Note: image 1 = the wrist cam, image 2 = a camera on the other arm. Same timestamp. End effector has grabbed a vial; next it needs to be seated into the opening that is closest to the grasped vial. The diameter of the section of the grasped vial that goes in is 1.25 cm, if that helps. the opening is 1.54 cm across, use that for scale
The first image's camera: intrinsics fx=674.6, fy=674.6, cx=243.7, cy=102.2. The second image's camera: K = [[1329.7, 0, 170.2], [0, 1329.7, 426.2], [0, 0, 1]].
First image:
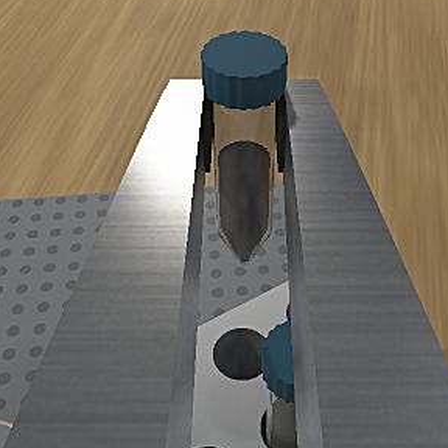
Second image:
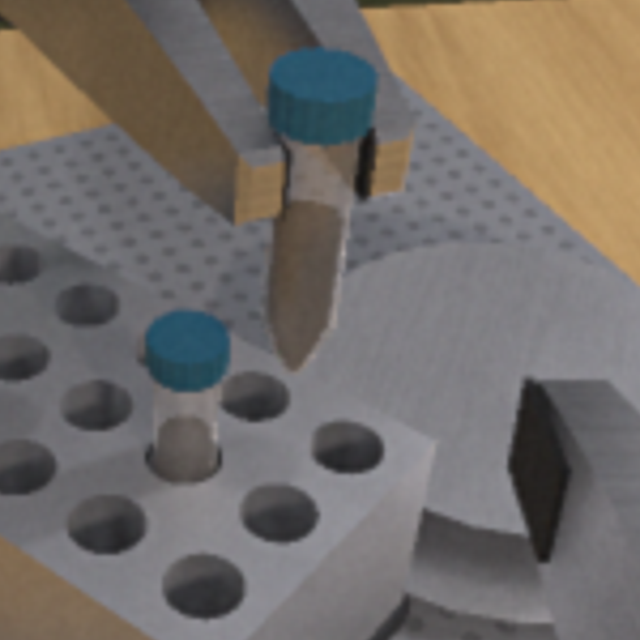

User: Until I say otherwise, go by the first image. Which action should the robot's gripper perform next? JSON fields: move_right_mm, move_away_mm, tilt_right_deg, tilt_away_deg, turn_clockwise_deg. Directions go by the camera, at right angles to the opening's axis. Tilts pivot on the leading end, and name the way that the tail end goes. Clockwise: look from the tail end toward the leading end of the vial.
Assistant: {"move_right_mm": -0.6, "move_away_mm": -0.2, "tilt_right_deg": 0, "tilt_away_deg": 0, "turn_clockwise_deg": 0}
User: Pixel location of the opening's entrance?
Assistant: [242, 353]
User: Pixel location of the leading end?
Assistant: [244, 259]
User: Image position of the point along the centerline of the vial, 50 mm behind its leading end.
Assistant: [244, 80]
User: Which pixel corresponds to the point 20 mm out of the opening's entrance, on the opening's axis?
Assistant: [241, 305]
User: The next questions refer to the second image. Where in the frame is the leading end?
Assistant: [292, 370]
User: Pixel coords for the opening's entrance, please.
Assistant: [278, 512]
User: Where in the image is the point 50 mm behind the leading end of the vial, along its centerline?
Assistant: [319, 112]
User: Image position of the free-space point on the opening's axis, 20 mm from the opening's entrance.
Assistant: [287, 438]
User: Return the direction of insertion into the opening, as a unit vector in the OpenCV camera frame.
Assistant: [-0.02, 0.72, 0.70]
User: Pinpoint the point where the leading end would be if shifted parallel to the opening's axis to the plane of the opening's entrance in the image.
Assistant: [276, 514]
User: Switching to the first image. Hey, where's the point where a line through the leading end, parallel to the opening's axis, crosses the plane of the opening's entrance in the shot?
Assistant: [244, 352]
